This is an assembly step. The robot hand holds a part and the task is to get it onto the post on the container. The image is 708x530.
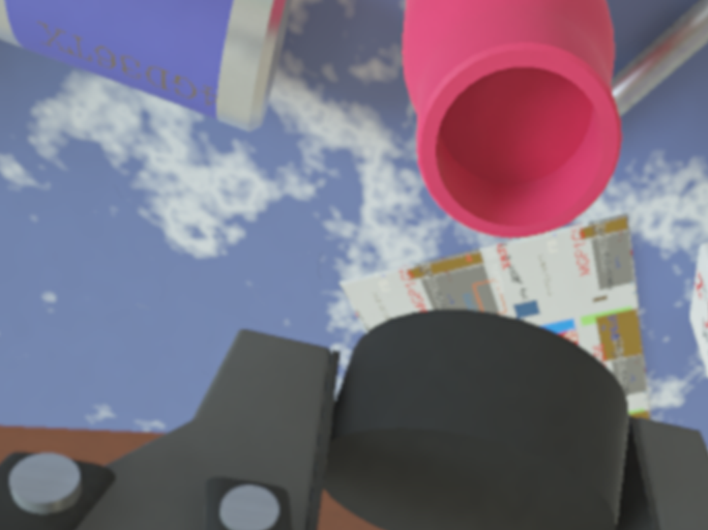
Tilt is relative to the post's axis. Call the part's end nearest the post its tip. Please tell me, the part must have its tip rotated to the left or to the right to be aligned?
To the left.
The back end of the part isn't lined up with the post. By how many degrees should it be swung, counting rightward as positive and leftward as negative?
+14°
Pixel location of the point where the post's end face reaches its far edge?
(523, 236)
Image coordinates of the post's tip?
(519, 154)
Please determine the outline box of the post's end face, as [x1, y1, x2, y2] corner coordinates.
[421, 50, 617, 237]
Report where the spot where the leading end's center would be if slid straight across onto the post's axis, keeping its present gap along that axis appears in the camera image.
(538, 311)
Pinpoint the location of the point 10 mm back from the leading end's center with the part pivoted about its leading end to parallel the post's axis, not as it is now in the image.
(490, 463)
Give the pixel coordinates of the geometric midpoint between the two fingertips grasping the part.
(476, 418)
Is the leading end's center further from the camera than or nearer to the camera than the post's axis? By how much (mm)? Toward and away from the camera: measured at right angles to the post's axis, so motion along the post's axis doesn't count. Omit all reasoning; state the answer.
13.6 mm further
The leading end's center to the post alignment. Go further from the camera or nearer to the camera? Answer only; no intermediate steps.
nearer
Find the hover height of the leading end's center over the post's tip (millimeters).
32.4
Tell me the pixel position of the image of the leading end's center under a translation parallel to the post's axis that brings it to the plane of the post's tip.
(479, 241)
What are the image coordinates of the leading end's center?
(487, 399)
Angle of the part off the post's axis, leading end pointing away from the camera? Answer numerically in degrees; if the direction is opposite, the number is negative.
-9
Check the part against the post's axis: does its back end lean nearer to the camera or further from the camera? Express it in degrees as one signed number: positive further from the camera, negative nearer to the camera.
9
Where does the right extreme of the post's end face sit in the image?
(617, 144)
